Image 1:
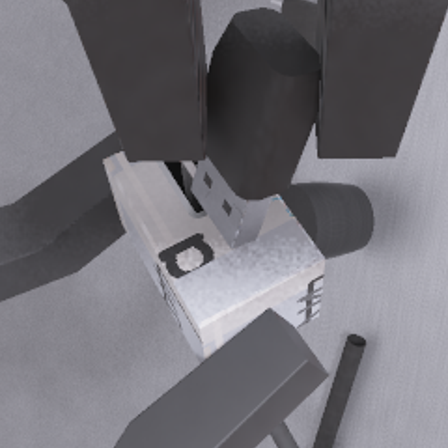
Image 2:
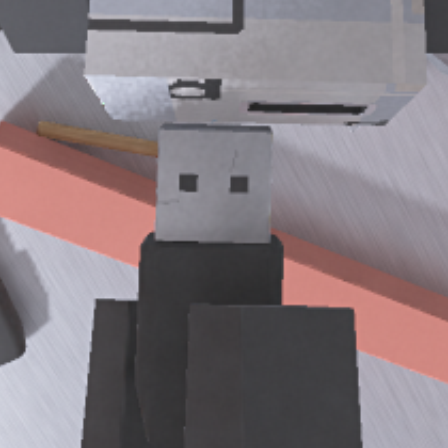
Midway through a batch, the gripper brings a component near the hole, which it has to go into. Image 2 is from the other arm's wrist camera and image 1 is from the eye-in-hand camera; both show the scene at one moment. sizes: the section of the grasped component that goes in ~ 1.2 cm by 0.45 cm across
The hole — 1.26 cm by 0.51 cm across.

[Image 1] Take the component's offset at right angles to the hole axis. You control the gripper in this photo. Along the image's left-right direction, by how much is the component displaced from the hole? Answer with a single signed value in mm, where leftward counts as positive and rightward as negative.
-3.9 mm
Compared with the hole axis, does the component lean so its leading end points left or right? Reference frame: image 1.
left
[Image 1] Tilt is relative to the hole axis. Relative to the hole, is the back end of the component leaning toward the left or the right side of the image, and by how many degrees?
Toward the right side, 15 degrees
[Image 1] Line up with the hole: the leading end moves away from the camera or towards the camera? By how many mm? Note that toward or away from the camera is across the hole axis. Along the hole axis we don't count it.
away, 8.8 mm
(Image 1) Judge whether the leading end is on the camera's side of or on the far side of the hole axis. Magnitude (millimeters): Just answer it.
camera's side, 8.8 mm
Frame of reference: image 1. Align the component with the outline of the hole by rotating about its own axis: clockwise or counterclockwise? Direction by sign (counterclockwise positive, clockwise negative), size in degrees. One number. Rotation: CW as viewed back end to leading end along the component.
-2
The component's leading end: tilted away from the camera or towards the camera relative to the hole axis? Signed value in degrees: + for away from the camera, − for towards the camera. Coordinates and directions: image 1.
-6
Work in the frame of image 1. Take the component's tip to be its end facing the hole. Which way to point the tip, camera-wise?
Away from the camera.
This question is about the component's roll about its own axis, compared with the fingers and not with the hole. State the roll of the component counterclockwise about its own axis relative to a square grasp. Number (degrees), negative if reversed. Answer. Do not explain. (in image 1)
+33
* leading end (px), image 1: (222, 214)
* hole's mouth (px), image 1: (192, 177)
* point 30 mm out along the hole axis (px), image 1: (172, 39)
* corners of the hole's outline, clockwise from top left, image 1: (159, 155), (188, 142), (226, 199), (196, 214)
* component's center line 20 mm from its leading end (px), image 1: (253, 116)
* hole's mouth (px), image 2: (306, 108)
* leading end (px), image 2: (216, 126)
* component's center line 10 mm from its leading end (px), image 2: (213, 220)
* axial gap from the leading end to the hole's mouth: 2.1 mm
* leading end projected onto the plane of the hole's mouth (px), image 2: (217, 106)
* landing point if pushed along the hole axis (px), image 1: (223, 222)
